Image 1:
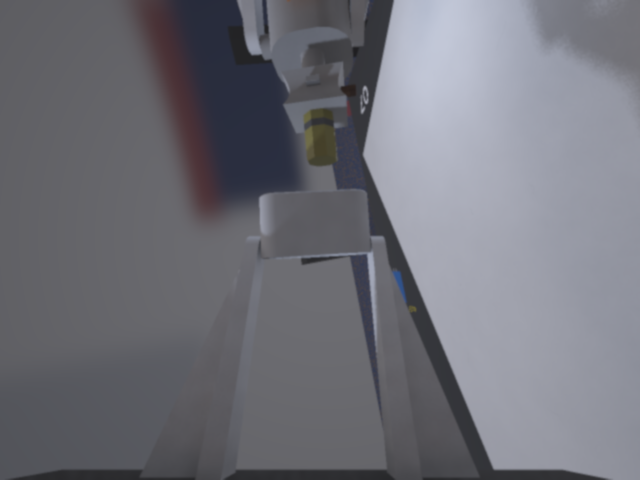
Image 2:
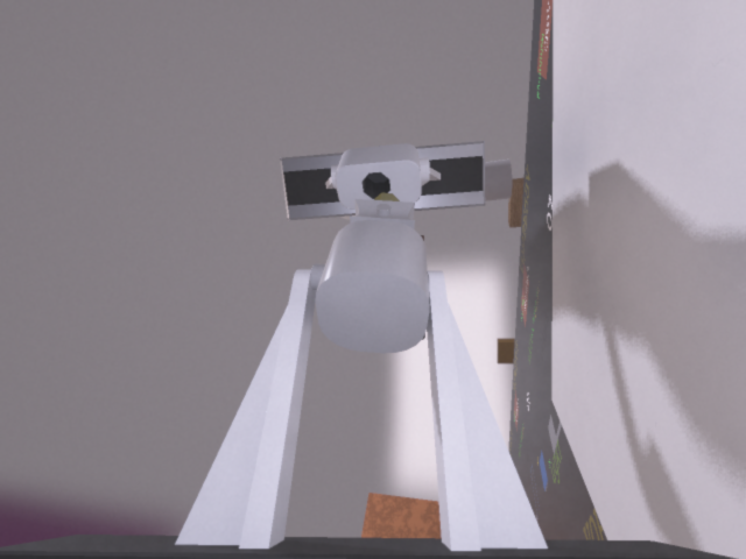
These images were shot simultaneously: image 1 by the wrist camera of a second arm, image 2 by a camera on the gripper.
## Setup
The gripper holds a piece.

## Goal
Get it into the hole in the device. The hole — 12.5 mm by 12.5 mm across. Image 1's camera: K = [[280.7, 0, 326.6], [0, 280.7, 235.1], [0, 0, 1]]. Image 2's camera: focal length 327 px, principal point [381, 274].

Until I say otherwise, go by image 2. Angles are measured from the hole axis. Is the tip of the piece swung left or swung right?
It's swung right.
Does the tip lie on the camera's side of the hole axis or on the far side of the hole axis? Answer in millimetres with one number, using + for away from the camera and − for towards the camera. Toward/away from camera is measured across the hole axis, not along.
1.7
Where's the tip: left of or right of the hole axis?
right
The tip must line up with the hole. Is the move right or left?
left
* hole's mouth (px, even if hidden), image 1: [311, 198]
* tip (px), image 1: [322, 161]
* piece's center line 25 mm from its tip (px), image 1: [316, 97]
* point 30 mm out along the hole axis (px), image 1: [307, 121]
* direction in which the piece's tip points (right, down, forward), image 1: [0.09, 0.99, -0.10]
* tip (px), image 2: [386, 204]
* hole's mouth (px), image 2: [376, 185]
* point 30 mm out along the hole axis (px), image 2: [372, 220]
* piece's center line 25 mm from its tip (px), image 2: [382, 237]
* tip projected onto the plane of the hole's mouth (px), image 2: [387, 190]
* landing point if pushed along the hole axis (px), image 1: [324, 196]
